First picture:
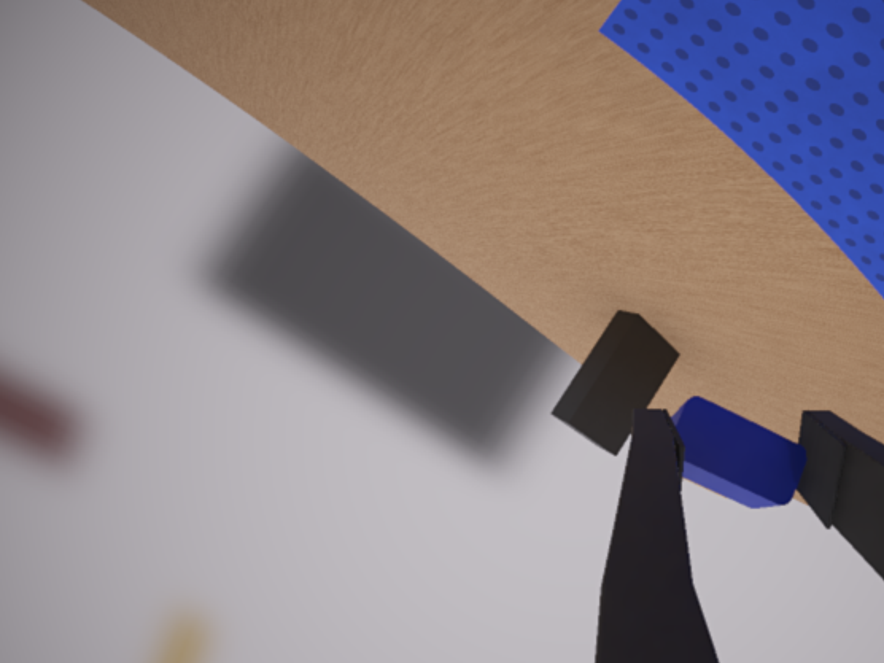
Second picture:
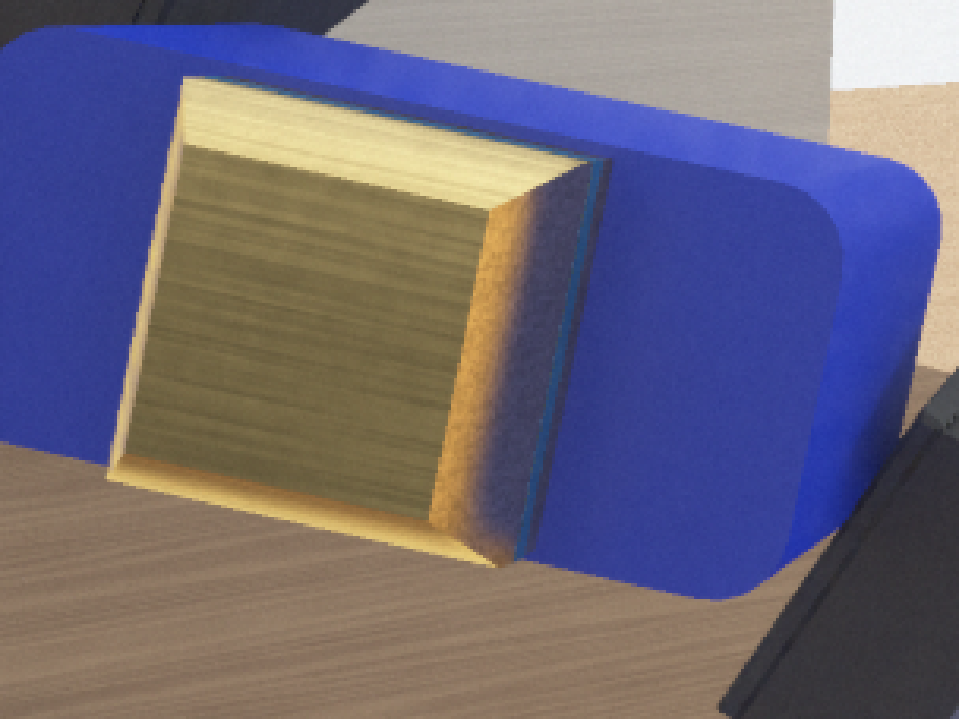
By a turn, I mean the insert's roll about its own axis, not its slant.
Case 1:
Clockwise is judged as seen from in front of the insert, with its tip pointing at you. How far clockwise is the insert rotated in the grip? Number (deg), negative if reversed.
-25
